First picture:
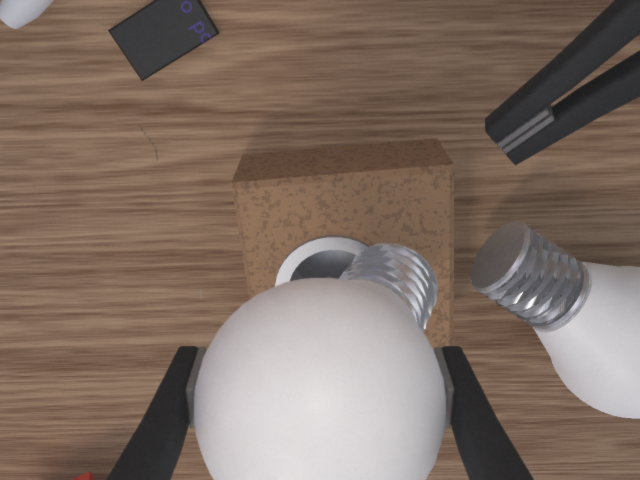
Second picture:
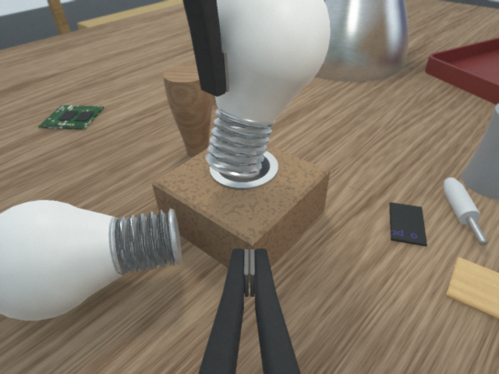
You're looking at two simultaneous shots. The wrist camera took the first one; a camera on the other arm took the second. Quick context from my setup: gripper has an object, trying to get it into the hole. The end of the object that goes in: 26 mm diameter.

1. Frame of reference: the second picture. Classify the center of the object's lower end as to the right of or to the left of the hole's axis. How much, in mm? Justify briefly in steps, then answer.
Leading end at [232, 165], hole at [243, 165]
Gap along the axis ≈ 13.7 mm
Pushed straight in, it lands at [234, 188]
Its miss has a component of 10.8 px left
Scale that way ≈ 2.0 px/mm
Offset = 10.8 / 2.0 = 5.4 mm
So: 5.4 mm left
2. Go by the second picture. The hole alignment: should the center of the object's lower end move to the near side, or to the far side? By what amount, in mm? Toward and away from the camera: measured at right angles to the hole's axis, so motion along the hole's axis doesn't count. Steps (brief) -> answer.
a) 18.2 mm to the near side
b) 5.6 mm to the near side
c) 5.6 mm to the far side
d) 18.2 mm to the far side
The second picture: leading end at [232, 165], hole at [243, 165]
The first picture: leading end at [393, 283], hole at [333, 290]
Let g be the gap along the axis, d the offset away from the second picture's camera, and s the offset to the right in the second picture
s ≈ -5.4 mm
In the second picture it looks 0.1 mm out along the axis: 0.8 g + 0.6 d + 0.01 s = 0.1
In the first picture it looks 16.6 mm across the axis (right is positive): -0.7 d - 0.71 s = 16.6
Solving: g = 13.9 mm, d = -18.2 mm
So: d
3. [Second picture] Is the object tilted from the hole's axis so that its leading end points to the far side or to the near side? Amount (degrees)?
14° to the near side
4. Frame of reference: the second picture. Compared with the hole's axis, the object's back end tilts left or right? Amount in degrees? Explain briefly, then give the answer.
Leading end at [232, 165]
50 mm back along its center line: [261, 52]
If it were straight, that would be at [224, 56]
The difference has a component of 37.5 px right
At about 2.62 px/mm, that's 37.5 / 2.62 = 14.3 mm
Its back end leans asin(14.3 / 50) = 17° that way, so its leading end points left
So: 17° right
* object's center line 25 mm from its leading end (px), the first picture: [366, 326]
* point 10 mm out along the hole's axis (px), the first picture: [334, 307]
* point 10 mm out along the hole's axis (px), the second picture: [243, 149]
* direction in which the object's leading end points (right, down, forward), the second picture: [-0.25, 0.87, 0.42]
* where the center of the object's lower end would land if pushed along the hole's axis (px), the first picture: [388, 261]
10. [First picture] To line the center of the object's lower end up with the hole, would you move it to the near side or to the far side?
far side
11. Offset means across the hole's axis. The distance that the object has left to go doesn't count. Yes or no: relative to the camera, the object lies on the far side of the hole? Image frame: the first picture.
No
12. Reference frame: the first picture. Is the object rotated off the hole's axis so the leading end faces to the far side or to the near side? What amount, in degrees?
5° to the far side
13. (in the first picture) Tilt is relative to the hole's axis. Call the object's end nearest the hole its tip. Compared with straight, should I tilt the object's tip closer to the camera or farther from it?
Closer to the camera.
